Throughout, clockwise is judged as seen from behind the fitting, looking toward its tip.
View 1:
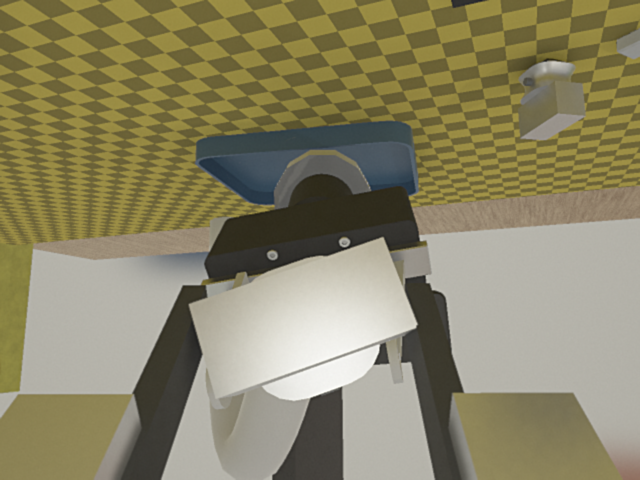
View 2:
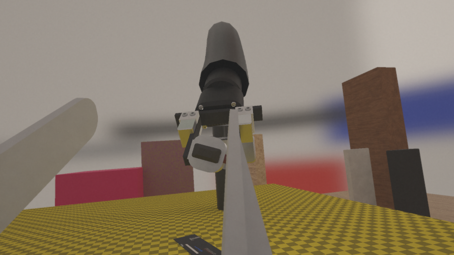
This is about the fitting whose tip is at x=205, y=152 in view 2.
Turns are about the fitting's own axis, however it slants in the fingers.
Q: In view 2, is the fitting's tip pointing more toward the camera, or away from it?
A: toward
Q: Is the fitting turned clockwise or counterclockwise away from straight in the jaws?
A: counterclockwise
